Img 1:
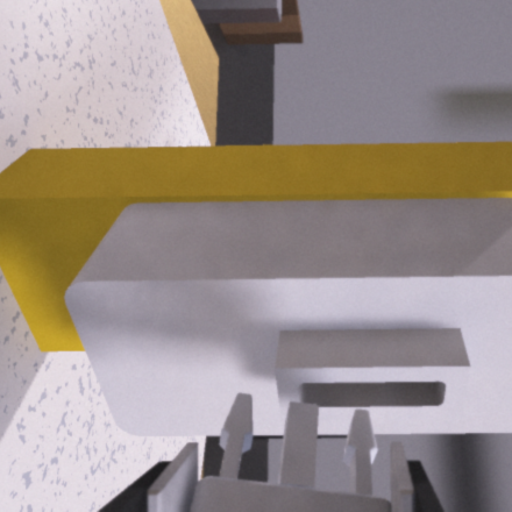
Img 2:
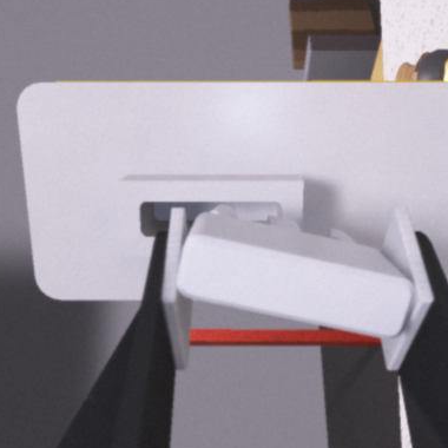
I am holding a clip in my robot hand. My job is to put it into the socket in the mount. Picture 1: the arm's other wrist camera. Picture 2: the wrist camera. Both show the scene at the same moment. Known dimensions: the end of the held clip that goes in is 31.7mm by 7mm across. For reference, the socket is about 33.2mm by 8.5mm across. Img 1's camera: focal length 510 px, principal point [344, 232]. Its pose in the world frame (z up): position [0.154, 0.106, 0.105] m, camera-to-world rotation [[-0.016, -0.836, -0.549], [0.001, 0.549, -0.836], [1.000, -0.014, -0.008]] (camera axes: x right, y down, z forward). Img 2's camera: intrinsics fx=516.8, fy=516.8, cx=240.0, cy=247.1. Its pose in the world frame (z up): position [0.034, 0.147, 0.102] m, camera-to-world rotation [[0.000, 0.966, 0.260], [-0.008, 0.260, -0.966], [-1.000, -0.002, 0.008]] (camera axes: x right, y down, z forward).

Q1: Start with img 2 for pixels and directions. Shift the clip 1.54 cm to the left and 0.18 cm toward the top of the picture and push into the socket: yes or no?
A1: No. Turn the clip 12° anticlockwise, as seen from its back end. Then make that move, and push it straight in.
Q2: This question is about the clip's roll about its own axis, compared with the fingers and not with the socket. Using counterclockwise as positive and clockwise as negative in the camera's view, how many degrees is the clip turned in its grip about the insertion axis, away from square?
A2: -12°
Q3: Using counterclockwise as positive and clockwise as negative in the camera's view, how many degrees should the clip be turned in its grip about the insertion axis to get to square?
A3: +12°
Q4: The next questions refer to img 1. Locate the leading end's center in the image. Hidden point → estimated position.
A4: [302, 411]
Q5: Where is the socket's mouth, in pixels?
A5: [371, 394]
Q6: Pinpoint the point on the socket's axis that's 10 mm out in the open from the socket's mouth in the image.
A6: [374, 433]
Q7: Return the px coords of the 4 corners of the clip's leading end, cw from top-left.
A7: [237, 392], [369, 410], [362, 429], [234, 412]
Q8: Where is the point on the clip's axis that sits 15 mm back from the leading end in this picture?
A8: [296, 478]
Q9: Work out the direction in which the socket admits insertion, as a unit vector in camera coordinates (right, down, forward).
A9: [0.00, -0.55, 0.84]
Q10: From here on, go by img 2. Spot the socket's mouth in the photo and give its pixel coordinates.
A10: [210, 219]
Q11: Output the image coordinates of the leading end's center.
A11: [278, 232]
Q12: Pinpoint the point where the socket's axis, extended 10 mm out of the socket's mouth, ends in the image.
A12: [207, 229]
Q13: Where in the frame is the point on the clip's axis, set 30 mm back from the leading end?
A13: [290, 271]
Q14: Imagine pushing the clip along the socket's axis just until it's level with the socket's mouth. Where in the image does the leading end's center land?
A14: [276, 226]
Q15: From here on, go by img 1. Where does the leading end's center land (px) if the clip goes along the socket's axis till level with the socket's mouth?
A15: [303, 390]
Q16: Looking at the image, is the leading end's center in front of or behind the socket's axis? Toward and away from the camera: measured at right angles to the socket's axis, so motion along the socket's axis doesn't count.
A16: in front
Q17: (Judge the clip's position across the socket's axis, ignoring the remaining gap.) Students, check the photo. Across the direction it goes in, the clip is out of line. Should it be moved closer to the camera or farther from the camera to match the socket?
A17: Farther
